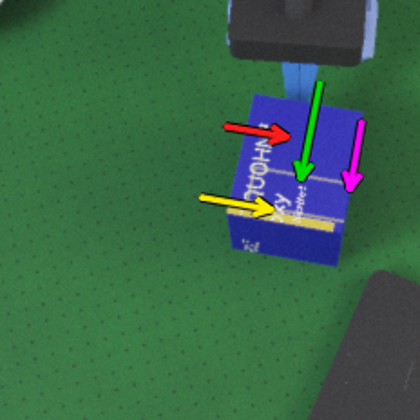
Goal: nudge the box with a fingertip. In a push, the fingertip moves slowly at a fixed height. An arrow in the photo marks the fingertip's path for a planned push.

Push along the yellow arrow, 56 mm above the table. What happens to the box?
It slides, and turns counterclockwise by about 20° (seen from above).
